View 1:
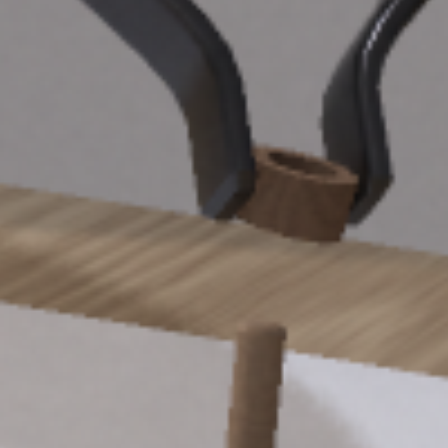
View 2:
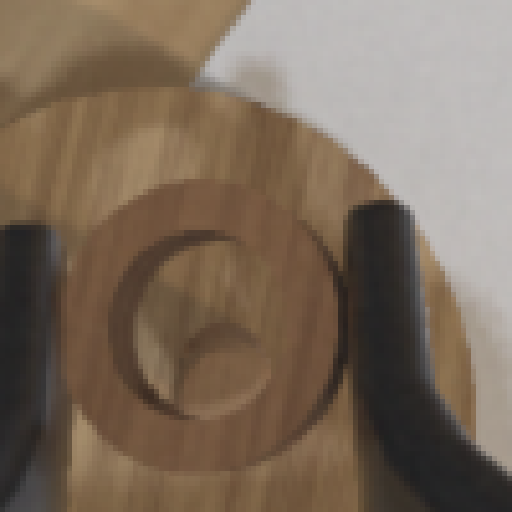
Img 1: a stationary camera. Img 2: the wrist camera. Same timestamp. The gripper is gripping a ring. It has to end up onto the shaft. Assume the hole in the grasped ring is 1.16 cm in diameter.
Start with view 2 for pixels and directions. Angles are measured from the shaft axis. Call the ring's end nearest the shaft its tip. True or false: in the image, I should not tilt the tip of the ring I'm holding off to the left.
False
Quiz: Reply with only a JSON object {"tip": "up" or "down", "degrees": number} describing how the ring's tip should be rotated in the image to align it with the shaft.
{"tip": "up", "degrees": 4}
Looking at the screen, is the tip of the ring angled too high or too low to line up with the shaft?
Too low
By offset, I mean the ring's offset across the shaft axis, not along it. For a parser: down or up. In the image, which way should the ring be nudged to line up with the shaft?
down
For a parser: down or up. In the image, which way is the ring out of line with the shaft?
up
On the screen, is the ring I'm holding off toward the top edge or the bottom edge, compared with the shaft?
top
